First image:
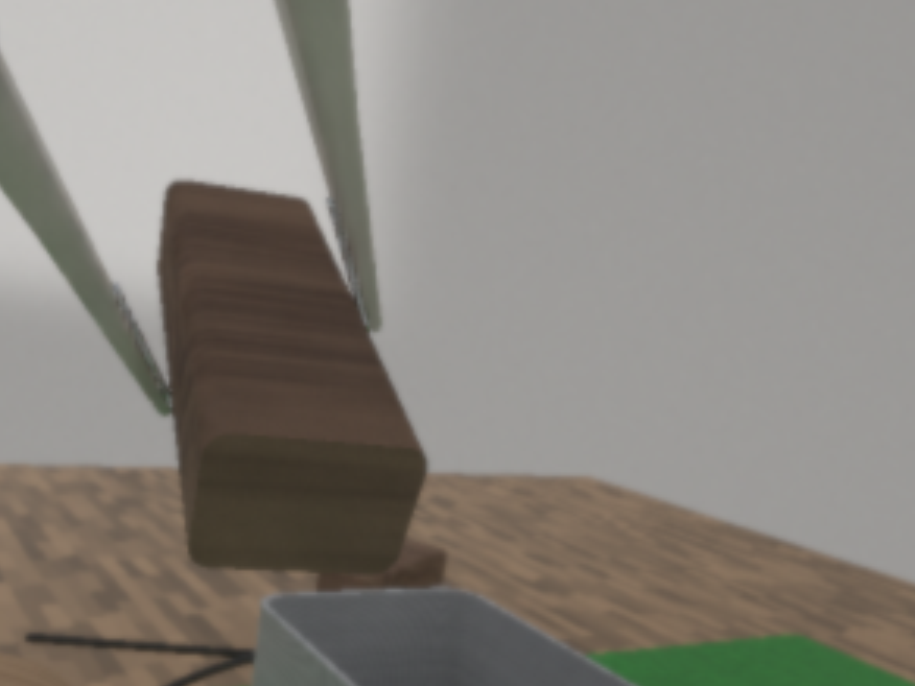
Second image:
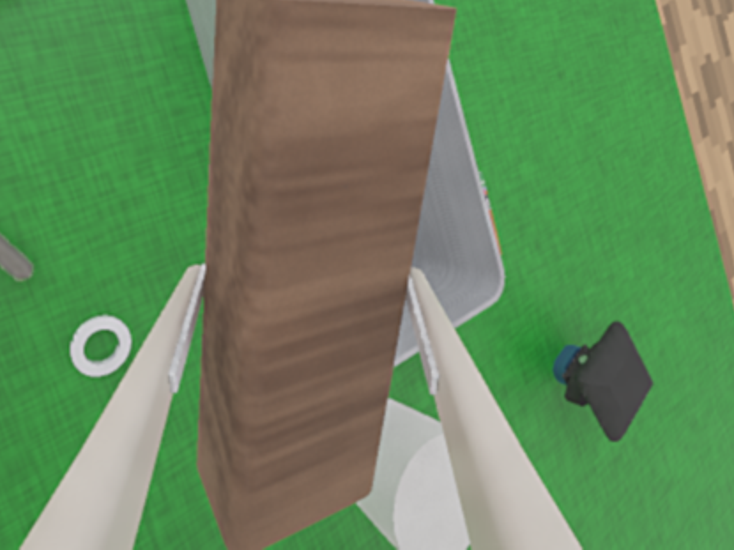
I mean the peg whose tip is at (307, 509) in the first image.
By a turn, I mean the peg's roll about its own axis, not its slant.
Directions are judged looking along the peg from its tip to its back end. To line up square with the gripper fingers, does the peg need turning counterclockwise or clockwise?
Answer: Counterclockwise
